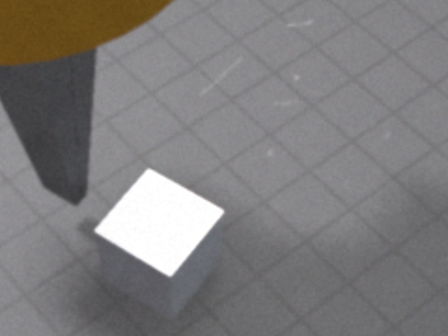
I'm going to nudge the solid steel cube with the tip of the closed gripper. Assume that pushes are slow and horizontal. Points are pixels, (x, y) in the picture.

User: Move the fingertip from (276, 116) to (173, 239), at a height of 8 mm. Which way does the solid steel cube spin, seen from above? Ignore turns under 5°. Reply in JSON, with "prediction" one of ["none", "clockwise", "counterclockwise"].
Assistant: {"prediction": "none"}
